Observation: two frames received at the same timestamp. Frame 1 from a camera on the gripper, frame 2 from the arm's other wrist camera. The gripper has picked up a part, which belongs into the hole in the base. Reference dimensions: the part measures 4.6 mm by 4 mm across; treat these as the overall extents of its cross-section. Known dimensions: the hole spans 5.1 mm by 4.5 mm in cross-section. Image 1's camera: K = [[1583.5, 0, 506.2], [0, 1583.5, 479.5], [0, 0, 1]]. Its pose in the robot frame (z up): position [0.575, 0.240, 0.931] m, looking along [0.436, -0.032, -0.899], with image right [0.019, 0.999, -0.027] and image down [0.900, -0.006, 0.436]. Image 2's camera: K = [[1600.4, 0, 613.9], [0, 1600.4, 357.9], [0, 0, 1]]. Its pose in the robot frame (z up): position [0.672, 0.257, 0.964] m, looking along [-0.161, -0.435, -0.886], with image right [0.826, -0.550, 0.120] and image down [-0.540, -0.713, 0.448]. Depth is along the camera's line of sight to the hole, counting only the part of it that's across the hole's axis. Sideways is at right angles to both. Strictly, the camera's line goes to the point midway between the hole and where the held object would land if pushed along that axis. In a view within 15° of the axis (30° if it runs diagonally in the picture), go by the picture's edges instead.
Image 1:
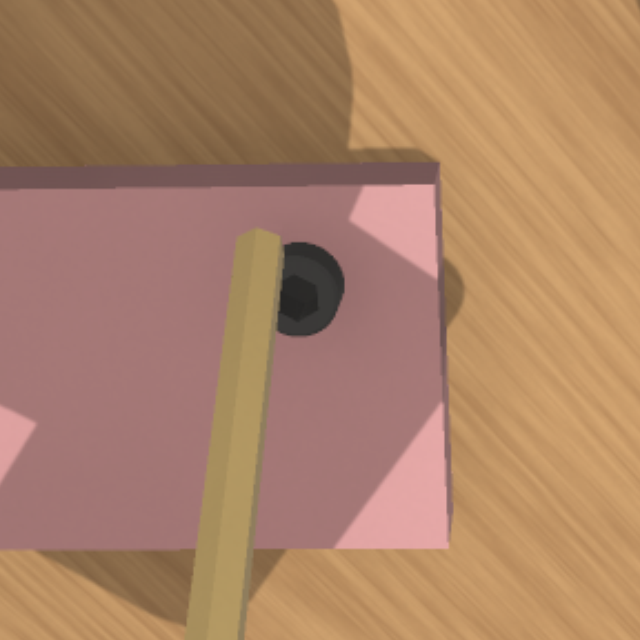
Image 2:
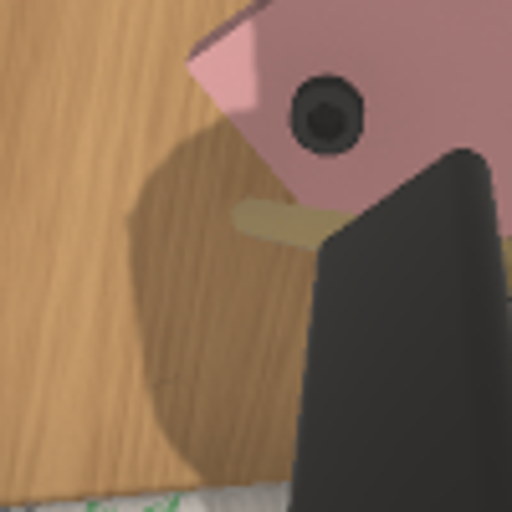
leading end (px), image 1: (260, 243)
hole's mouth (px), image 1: (295, 298)
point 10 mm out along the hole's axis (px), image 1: (280, 332)
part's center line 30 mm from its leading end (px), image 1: (229, 513)
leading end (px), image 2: (249, 217)
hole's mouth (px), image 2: (326, 122)
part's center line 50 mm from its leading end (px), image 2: (412, 248)
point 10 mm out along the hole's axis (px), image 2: (323, 150)
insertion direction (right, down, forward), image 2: [-0.12, -0.45, 0.89]
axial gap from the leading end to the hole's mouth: 14 mm
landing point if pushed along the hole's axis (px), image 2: (259, 172)
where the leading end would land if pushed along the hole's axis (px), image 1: (285, 199)
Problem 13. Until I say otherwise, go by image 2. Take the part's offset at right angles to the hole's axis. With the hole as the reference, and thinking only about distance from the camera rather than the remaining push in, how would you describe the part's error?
Further from the camera than the target
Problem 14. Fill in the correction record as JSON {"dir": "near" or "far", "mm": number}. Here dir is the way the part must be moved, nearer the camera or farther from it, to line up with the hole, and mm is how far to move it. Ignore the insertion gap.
{"dir": "near", "mm": 8}
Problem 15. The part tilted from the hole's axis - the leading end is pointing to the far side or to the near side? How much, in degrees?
far side, 22°
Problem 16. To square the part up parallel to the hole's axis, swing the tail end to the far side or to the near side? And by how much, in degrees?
far side, 22°
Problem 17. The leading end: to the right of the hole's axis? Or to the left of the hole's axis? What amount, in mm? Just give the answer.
left, 7 mm
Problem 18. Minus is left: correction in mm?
7 mm
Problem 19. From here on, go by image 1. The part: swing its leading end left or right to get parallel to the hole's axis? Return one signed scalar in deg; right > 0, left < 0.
+14
